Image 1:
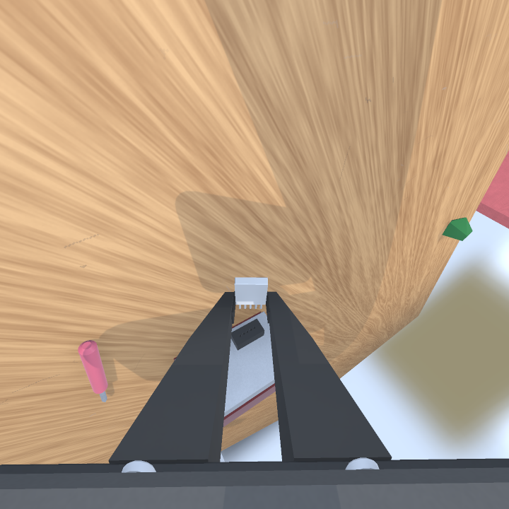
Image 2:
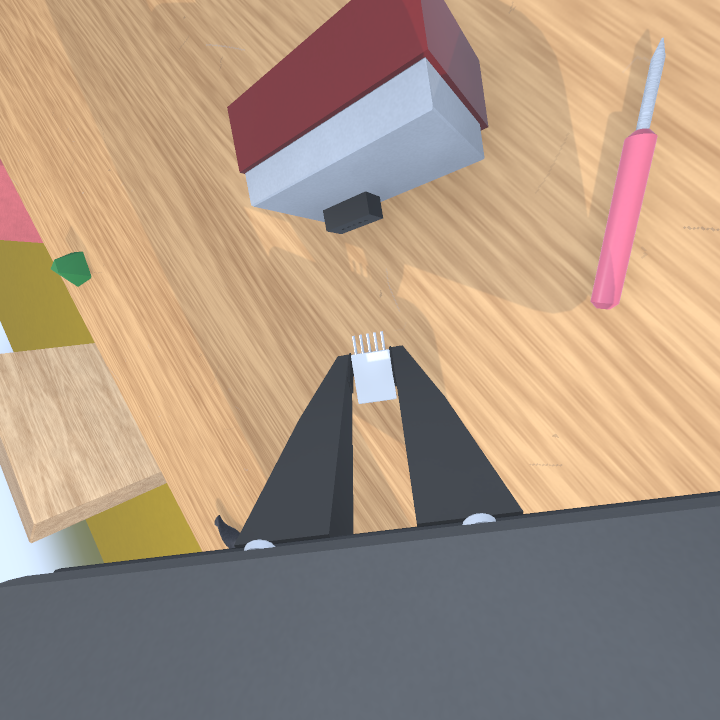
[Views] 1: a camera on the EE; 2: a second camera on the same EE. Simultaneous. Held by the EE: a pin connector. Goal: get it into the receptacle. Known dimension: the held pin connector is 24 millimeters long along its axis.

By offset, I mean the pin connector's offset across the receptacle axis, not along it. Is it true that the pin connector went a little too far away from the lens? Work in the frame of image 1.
No

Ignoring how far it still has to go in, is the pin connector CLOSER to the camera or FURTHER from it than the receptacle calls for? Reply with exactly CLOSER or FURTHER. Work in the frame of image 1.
CLOSER

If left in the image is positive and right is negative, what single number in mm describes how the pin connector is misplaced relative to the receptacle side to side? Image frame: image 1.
-1.6 mm

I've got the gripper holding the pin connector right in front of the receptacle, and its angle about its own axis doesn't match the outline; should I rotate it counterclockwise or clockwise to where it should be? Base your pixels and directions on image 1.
Rotate it 30° counterclockwise.

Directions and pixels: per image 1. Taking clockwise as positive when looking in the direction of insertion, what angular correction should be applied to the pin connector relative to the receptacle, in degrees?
-30°
